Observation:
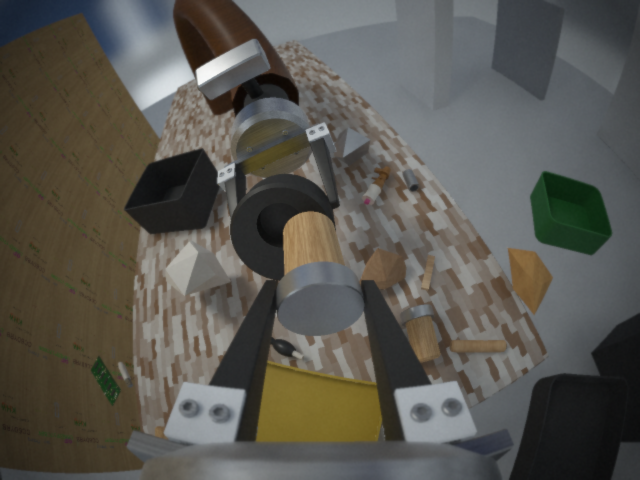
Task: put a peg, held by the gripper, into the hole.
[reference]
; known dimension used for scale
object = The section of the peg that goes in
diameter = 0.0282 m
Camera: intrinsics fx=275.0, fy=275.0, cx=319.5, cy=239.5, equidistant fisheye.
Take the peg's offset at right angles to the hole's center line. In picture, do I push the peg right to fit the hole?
No

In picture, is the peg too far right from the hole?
Yes

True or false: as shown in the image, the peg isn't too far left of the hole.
True

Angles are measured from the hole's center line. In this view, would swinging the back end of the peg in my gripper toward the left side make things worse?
No

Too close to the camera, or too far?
Too close.

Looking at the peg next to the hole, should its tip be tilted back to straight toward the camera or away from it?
Its tip should be tilted back away from the camera.
